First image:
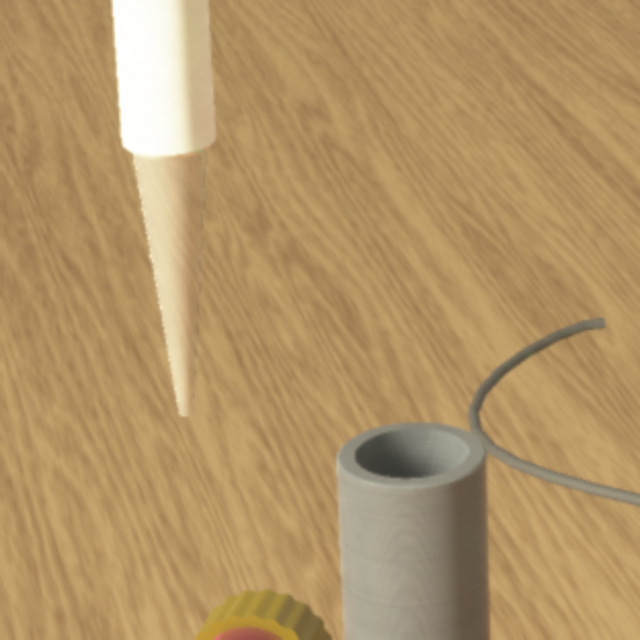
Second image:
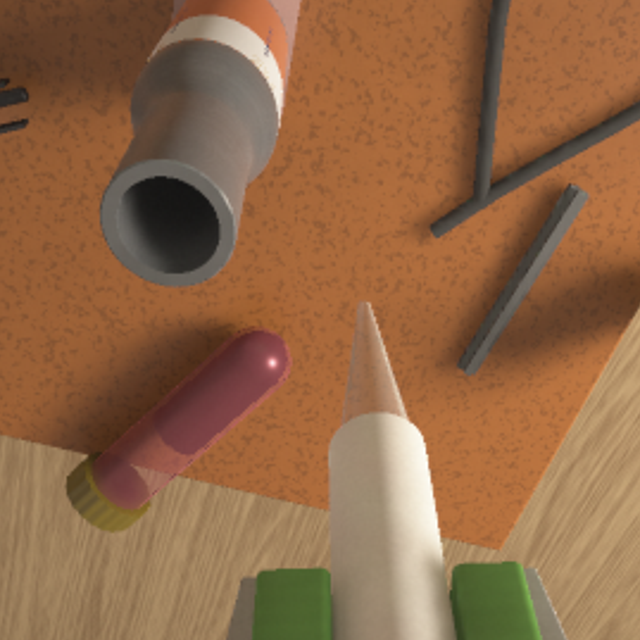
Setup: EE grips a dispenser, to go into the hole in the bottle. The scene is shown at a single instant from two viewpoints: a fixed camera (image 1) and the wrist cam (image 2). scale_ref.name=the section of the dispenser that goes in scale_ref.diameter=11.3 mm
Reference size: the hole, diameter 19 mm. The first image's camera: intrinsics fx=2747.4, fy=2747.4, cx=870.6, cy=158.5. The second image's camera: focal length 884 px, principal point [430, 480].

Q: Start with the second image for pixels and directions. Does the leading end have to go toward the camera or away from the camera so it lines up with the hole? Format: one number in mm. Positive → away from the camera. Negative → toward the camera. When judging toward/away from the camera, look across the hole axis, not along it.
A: -3.0
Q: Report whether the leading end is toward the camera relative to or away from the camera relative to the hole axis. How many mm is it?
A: Away, 3.0 mm
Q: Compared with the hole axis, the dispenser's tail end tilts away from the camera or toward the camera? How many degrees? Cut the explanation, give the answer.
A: 0°
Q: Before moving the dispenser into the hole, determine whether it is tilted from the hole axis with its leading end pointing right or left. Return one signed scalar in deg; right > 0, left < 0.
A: 0
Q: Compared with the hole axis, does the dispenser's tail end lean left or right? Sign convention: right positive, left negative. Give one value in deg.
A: 0
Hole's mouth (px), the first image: [411, 453]
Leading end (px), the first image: [186, 413]
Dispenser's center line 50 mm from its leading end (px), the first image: [168, 118]
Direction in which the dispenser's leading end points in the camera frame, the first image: [-0.03, 0.94, 0.34]
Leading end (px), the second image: [364, 306]
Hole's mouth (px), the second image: [168, 226]
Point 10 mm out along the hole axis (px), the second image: [161, 248]
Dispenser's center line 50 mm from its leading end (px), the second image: [378, 467]
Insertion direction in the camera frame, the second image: [-0.10, -0.61, 0.79]
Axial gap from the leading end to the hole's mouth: 14.6 mm
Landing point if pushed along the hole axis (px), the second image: [361, 272]
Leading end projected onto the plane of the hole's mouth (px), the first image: [191, 495]
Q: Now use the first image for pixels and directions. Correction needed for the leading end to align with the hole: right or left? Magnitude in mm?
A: Right, 35.8 mm
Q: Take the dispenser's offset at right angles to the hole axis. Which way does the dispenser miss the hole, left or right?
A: left
